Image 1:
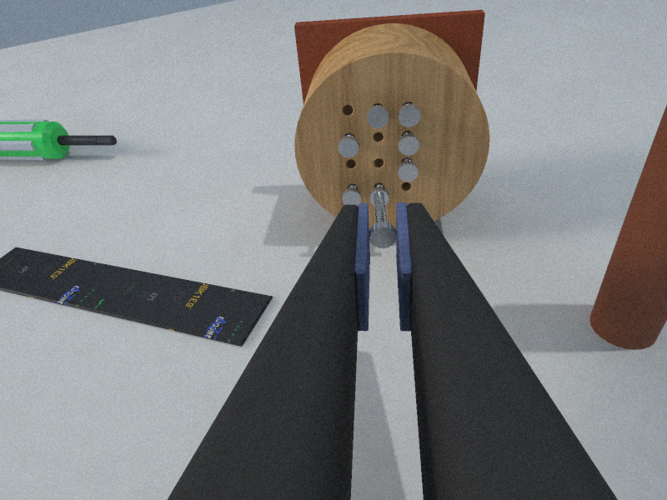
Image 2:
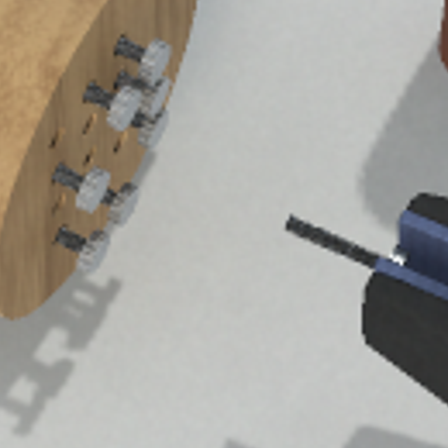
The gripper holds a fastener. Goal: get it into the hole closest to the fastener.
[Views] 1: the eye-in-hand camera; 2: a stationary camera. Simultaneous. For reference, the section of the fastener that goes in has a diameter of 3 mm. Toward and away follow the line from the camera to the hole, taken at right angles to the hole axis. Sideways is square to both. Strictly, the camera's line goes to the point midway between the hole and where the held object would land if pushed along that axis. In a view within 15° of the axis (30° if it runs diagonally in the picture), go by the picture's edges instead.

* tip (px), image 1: [378, 194]
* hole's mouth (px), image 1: [378, 137]
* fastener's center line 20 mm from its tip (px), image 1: [382, 237]
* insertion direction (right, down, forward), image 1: [0.07, -0.62, 0.78]
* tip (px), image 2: [286, 222]
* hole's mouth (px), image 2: [89, 124]
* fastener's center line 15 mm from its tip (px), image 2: [371, 259]
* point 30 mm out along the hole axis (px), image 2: [248, 200]
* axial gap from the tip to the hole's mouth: 37.2 mm
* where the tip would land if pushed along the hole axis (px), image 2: [89, 127]
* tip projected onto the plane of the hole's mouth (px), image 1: [378, 139]
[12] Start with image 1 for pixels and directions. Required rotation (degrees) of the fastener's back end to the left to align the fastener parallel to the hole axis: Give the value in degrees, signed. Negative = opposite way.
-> 3
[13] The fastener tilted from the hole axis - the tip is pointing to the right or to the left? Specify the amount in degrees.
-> left, 3°
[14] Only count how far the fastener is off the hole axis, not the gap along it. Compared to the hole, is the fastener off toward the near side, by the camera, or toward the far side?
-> Toward the far side, 0.9 mm.
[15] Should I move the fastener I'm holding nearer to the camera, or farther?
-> I should move it nearer.
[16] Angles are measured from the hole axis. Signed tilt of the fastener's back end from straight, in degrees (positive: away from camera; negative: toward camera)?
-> +2°
